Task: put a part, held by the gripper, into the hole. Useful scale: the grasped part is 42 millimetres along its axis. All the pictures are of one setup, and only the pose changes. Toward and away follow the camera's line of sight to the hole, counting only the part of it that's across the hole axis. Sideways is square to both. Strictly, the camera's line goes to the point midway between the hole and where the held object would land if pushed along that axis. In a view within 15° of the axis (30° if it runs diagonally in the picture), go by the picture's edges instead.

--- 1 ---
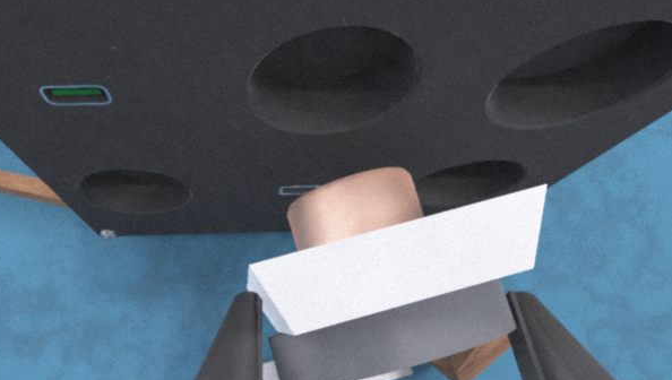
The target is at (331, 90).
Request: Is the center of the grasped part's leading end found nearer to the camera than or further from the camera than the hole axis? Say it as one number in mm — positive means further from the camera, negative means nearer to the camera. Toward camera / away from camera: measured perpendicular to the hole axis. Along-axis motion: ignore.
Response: 20.9
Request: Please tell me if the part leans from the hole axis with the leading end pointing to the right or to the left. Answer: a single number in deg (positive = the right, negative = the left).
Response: -11.7
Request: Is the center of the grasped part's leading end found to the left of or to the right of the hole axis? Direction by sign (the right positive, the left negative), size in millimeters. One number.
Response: 1.2
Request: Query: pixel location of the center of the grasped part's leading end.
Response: (345, 192)
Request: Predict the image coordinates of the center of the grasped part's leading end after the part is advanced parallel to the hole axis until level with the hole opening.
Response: (340, 137)
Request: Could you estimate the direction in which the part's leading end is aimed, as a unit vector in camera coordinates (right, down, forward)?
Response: [-0.27, -0.96, 0.13]

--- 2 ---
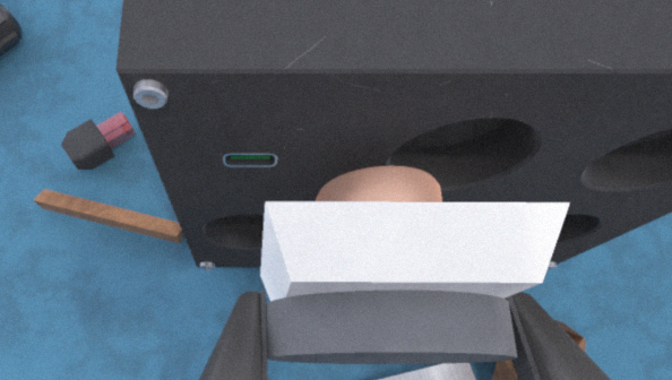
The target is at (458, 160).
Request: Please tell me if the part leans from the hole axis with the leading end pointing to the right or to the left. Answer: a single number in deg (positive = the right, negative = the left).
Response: 0.3
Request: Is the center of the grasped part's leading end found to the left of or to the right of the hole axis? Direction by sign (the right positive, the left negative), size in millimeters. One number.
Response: -20.7
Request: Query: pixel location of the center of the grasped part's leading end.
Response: (375, 193)
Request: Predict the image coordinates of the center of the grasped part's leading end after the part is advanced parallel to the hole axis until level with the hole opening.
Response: (373, 164)
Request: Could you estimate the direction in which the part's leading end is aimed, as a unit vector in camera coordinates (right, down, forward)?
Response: [0.00, -0.96, 0.29]

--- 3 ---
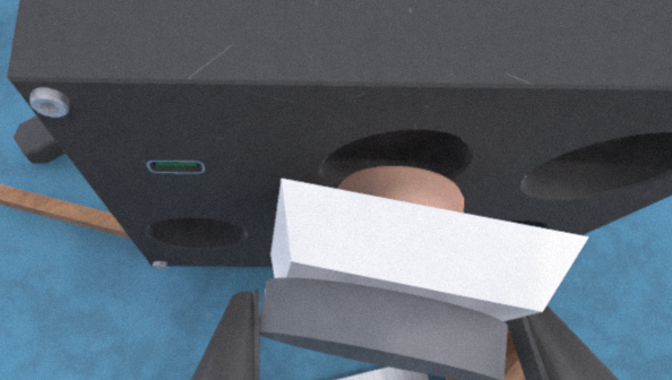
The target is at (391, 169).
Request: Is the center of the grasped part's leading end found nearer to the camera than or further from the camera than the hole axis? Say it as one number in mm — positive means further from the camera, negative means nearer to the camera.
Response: 4.3
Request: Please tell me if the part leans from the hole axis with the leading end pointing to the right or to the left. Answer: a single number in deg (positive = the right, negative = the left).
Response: 11.2
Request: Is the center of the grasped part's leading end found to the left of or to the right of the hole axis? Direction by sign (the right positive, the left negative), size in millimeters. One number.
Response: 1.0
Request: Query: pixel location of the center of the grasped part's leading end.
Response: (398, 194)
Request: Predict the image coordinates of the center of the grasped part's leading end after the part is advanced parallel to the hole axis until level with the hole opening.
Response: (396, 176)
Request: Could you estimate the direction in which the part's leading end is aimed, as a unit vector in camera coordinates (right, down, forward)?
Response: [0.20, -0.95, 0.25]

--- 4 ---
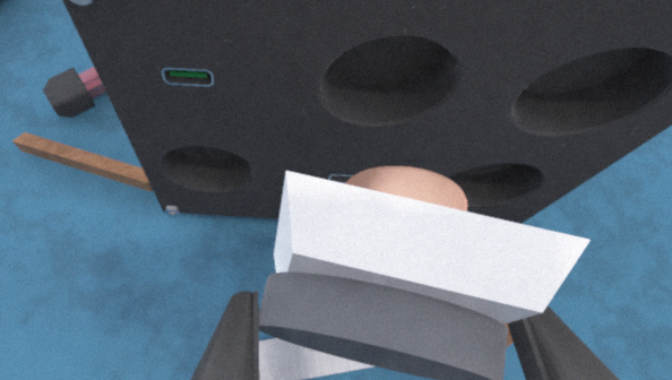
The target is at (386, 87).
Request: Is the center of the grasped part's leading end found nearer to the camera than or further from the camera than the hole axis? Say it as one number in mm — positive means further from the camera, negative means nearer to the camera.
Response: 4.0
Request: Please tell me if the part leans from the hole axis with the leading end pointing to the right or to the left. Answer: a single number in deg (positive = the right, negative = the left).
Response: 10.2
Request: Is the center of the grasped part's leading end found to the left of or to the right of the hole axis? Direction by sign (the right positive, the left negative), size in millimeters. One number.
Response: 3.1
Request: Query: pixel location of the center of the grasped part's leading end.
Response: (402, 196)
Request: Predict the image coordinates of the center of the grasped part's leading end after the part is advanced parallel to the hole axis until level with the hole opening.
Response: (398, 95)
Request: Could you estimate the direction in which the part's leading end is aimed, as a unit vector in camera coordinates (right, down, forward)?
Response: [0.25, -0.93, 0.28]

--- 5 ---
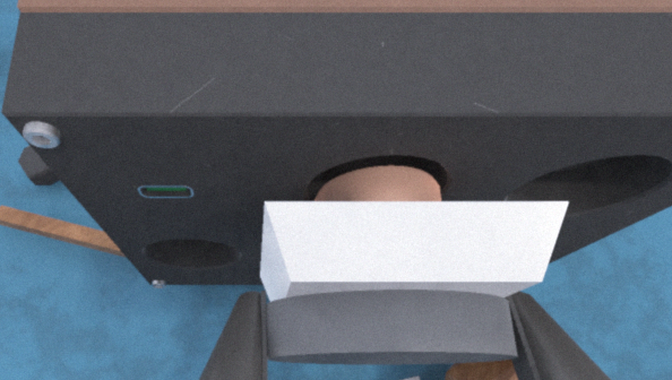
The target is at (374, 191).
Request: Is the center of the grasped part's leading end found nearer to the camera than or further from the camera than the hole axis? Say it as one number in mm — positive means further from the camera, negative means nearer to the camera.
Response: 0.0
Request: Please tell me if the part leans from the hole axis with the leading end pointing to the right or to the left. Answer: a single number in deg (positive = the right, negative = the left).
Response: 0.0
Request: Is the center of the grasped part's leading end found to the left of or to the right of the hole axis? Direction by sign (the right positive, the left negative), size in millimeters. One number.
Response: 0.0
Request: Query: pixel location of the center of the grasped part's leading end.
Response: (374, 194)
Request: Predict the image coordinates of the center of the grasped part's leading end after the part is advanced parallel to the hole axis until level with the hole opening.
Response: (374, 191)
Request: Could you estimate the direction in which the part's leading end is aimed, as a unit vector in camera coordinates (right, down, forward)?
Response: [0.00, -0.96, 0.30]

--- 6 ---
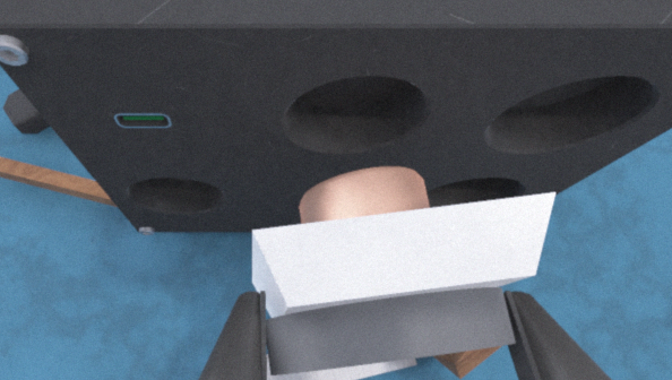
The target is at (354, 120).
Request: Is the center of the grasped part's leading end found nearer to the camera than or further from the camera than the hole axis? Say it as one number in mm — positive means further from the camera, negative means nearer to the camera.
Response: 3.4
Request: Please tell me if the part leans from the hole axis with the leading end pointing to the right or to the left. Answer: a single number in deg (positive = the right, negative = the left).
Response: -7.1
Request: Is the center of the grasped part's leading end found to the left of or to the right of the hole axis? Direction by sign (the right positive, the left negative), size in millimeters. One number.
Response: 0.2
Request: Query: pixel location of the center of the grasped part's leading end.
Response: (358, 191)
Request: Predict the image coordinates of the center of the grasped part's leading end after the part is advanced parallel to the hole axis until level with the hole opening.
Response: (355, 127)
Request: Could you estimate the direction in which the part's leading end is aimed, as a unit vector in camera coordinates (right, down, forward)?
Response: [-0.13, -0.97, 0.22]
